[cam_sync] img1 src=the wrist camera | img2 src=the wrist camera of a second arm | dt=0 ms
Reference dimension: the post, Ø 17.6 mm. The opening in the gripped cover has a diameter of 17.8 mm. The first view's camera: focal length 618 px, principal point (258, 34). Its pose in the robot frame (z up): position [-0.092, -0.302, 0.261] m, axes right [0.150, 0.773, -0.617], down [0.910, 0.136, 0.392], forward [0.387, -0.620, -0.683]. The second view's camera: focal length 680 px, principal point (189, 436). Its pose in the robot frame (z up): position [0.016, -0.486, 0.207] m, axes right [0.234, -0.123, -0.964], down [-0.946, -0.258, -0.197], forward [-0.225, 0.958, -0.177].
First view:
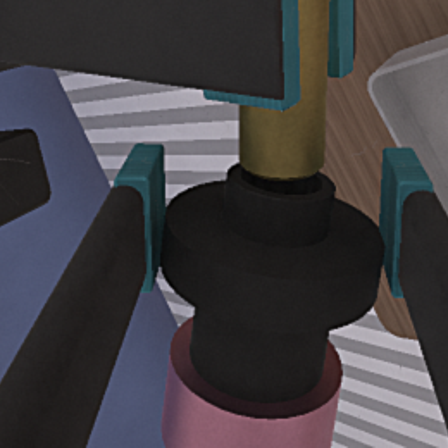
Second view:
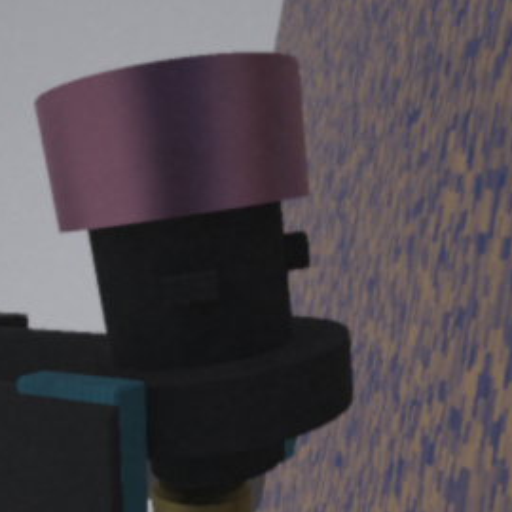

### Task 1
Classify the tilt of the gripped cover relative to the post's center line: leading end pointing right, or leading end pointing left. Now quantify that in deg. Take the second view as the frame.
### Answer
7.5 degrees right

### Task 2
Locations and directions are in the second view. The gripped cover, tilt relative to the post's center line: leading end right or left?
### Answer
Right

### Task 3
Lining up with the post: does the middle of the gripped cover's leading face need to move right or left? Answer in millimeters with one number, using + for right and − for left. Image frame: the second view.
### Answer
-3

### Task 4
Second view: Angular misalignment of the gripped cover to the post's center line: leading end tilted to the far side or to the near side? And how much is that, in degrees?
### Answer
3.9 degrees to the far side

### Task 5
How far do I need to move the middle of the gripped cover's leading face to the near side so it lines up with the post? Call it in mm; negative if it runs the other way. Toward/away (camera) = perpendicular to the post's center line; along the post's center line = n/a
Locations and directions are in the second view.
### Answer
-2
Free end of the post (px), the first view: (281, 164)
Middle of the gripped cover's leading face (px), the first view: (281, 177)
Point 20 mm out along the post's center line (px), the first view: (280, 253)
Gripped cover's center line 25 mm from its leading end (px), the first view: (265, 287)
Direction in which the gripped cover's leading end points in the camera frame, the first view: [0.13, -0.98, -0.13]
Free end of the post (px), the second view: (201, 481)
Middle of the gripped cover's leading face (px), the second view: (217, 460)
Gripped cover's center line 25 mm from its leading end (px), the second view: (197, 315)
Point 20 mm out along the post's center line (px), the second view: (201, 368)
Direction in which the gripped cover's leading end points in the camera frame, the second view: [0.14, 0.94, 0.32]
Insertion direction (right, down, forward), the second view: [0.01, 0.97, 0.26]
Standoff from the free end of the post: 4 mm
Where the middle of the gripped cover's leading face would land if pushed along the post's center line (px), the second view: (217, 484)
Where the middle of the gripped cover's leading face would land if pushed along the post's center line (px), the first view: (281, 158)

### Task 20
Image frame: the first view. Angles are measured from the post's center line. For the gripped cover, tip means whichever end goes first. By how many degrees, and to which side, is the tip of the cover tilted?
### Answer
7.0° to the right
